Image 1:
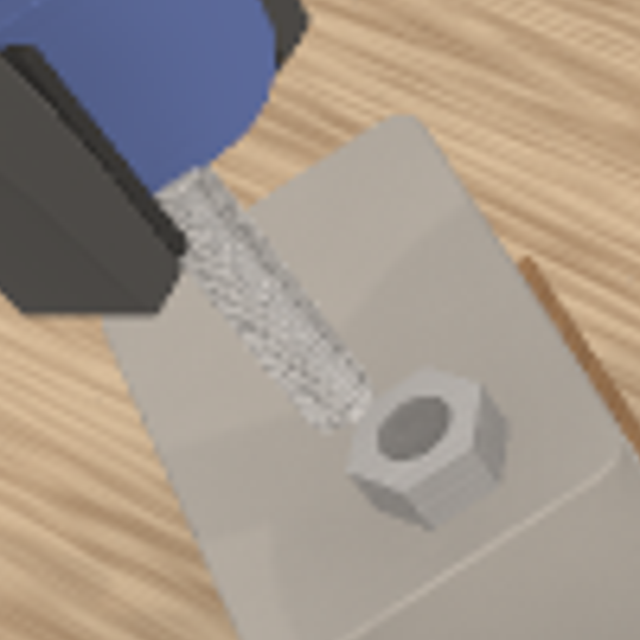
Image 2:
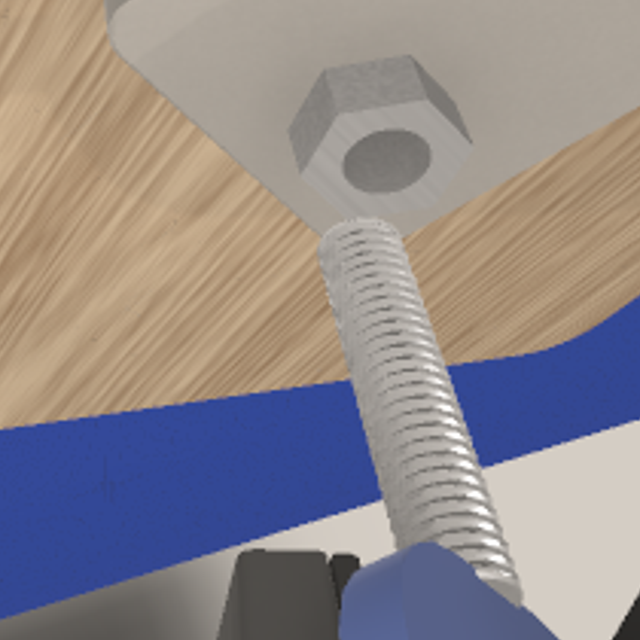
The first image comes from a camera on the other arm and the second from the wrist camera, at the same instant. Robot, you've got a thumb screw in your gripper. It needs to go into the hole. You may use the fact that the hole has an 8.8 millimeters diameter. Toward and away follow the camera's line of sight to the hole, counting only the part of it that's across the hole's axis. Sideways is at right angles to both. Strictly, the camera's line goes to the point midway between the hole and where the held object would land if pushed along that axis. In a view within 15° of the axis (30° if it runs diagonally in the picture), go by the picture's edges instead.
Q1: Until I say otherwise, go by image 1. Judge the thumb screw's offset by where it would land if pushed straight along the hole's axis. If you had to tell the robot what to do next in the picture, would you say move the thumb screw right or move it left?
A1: I'd say move it right.
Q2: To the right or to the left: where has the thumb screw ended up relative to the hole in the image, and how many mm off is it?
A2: To the left, 4.4 mm
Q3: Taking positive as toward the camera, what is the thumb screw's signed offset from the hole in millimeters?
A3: +3.3 mm
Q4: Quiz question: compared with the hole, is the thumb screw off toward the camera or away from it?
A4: Toward it
